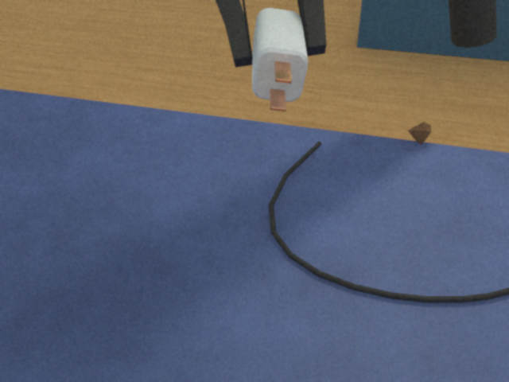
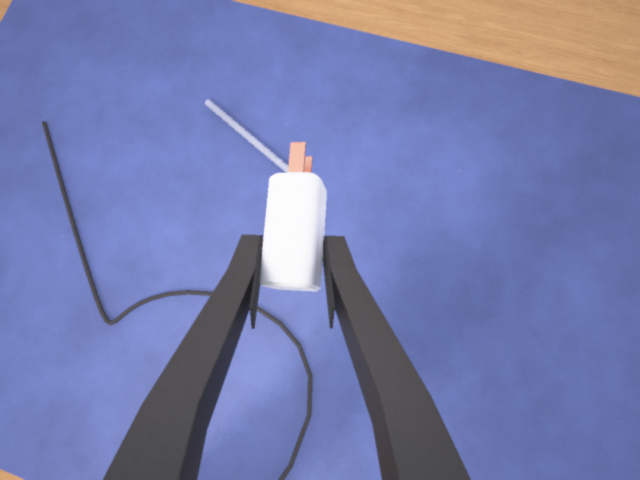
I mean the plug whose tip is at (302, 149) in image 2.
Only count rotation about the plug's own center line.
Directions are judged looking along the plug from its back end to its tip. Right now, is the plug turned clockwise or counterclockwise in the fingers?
counterclockwise
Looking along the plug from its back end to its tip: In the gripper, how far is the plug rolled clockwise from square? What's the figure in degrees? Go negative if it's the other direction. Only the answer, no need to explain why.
-16
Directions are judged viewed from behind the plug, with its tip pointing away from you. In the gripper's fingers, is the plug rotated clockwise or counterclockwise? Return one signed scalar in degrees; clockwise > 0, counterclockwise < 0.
-16
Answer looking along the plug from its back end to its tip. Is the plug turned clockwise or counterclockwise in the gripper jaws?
counterclockwise
